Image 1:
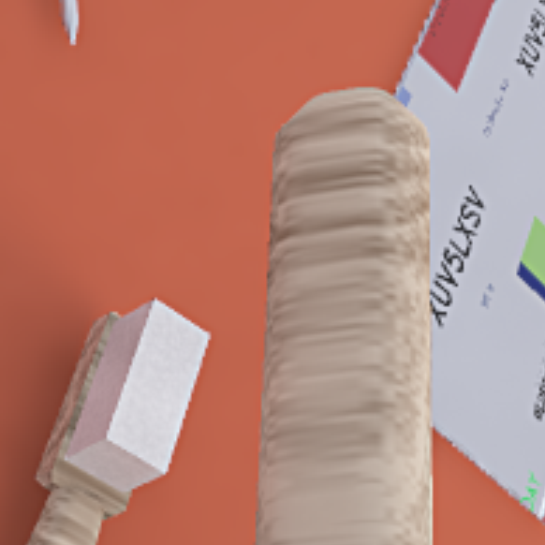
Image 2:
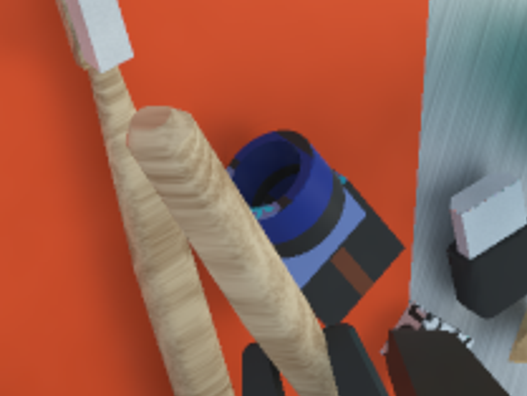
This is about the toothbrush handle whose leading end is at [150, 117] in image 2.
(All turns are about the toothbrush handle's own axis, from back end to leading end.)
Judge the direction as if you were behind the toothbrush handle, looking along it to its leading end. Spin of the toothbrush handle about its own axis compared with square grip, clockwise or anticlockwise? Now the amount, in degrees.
19 degrees anticlockwise
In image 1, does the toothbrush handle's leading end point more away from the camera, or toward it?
away
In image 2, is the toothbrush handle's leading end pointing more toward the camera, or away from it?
toward
